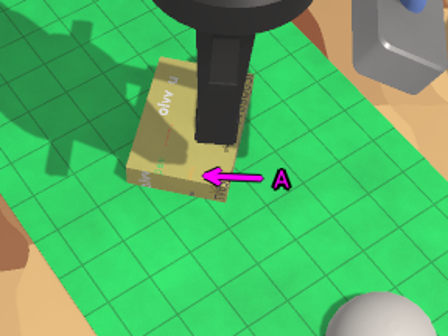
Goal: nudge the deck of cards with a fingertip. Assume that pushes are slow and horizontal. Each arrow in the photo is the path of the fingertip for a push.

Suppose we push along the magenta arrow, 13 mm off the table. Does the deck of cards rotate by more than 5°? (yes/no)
yes
